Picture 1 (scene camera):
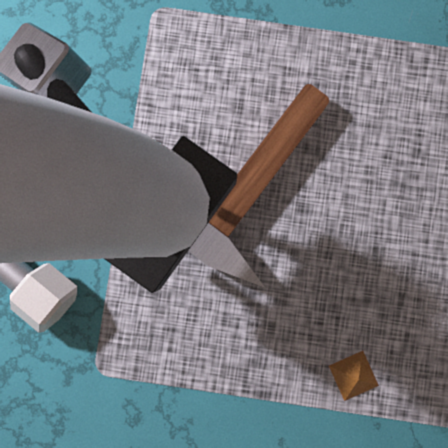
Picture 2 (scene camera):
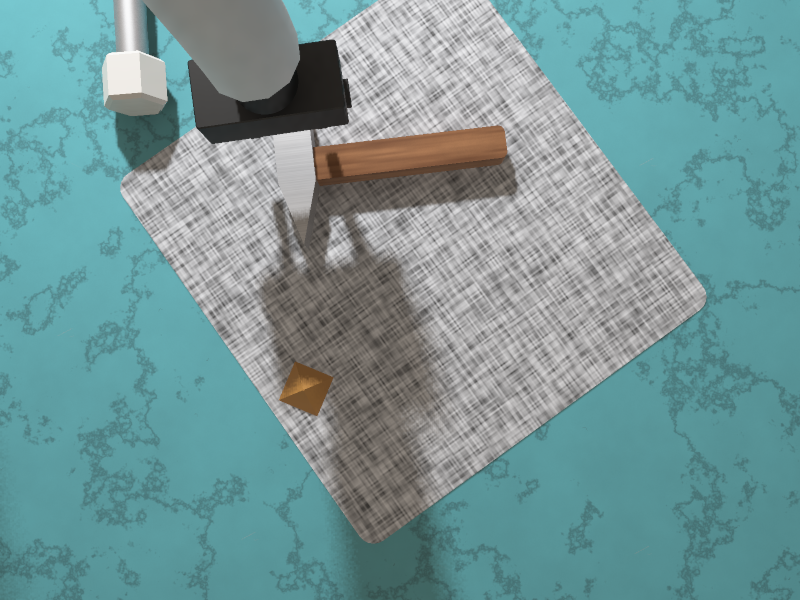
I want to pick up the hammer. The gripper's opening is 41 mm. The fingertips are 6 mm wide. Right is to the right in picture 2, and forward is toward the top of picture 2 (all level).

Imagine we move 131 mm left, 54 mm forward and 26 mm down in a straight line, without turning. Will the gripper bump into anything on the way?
Yes
